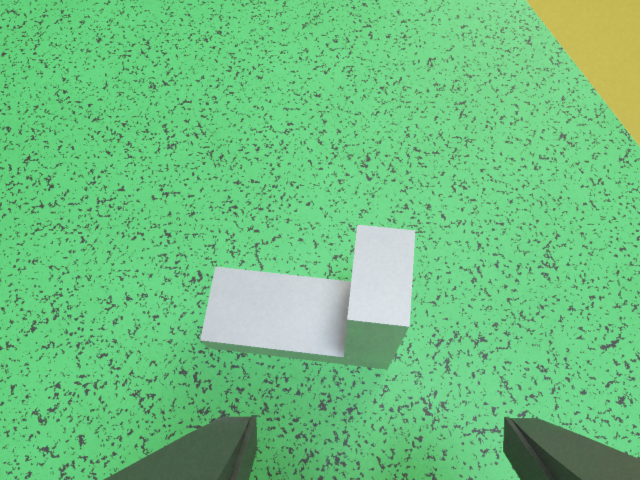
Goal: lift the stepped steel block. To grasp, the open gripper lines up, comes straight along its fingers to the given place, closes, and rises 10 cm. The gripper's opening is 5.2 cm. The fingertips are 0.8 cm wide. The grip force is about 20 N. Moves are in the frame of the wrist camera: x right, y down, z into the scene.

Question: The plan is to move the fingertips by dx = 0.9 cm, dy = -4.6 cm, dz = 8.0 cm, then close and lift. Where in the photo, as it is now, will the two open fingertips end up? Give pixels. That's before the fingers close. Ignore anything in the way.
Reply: [307, 225] and [454, 225]

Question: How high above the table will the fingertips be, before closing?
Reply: 5.7 cm

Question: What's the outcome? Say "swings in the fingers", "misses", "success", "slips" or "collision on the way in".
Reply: success
